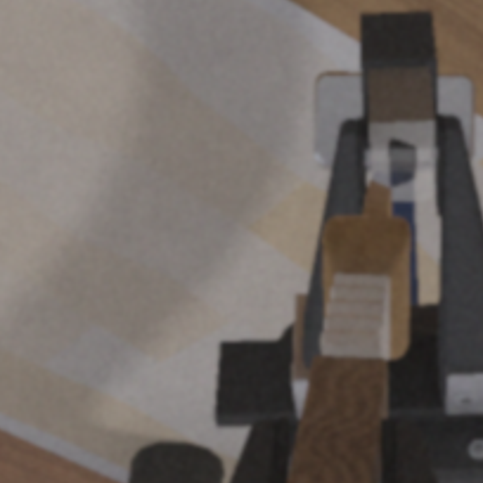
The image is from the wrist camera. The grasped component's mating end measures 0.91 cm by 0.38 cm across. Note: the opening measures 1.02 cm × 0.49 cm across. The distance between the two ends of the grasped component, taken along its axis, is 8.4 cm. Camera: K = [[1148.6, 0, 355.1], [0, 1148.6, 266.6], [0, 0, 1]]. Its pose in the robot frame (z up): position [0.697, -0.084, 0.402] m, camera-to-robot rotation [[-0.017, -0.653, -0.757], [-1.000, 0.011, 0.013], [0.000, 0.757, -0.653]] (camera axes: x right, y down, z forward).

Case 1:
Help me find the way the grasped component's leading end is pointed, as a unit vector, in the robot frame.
[-0.32, -0.09, -0.94]
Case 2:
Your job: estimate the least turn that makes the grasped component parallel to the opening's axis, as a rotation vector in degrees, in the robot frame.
[5, -8, -1]
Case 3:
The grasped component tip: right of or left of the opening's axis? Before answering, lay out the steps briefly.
Leading end at x=380, y=203, opening at x=402, y=162
Gap along the axis ≈ 12.4 mm
Pushed straight in, it lands at x=379, y=162
Its miss has a component of 23.5 px left
Scale that way ≈ 5.67 px/mm
Offset = 23.5 / 5.67 = 4.1 mm
Answer: Left
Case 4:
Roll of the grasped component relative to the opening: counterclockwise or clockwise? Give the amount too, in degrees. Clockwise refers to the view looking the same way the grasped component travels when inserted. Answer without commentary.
Clockwise, 2 degrees
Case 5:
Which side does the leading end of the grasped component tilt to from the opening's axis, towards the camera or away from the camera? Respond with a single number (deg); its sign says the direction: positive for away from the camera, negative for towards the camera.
8
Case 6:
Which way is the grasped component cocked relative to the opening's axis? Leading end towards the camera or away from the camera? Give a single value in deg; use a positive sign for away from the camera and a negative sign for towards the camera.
8
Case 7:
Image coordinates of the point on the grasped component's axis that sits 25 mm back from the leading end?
x=368, y=279
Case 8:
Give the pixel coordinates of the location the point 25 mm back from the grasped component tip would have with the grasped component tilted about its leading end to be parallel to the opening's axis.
x=382, y=298
